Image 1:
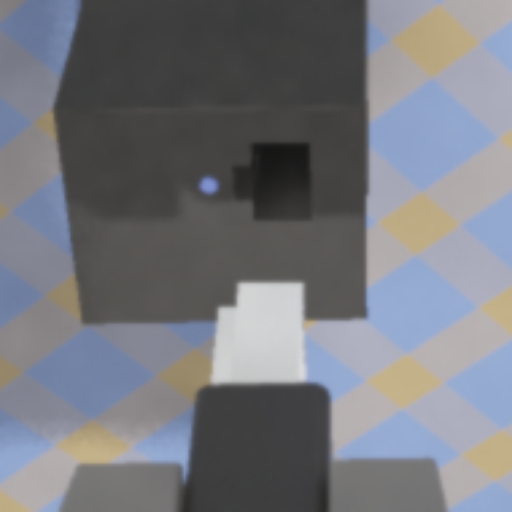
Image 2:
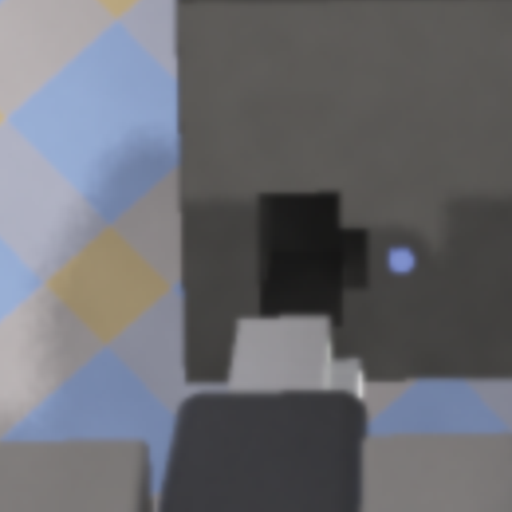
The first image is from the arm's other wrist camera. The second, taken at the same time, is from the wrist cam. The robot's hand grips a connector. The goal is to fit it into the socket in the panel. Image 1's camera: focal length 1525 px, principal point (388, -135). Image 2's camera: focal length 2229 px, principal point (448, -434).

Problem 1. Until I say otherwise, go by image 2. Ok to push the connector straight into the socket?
Yes. It's lined up and straight, so slide it straight in.
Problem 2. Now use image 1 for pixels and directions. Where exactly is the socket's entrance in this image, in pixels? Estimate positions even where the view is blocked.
(281, 182)
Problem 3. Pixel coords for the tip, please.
(272, 321)
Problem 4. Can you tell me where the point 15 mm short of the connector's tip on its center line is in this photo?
(265, 438)
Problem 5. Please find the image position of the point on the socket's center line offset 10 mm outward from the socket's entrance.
(277, 242)
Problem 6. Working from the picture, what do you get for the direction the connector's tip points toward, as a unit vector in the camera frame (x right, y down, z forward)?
[-0.02, -0.49, 0.87]
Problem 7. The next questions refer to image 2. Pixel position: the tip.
(286, 390)
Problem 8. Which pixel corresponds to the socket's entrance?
(300, 260)
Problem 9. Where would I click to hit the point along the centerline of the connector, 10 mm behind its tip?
(278, 462)
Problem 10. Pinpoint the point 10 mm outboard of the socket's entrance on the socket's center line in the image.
(294, 315)
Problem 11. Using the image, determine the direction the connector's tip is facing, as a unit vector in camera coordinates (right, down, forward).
[-0.02, -0.13, 0.99]
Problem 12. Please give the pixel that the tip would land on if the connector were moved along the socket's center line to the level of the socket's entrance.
(300, 261)
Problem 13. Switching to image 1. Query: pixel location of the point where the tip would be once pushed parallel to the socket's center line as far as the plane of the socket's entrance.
(281, 182)
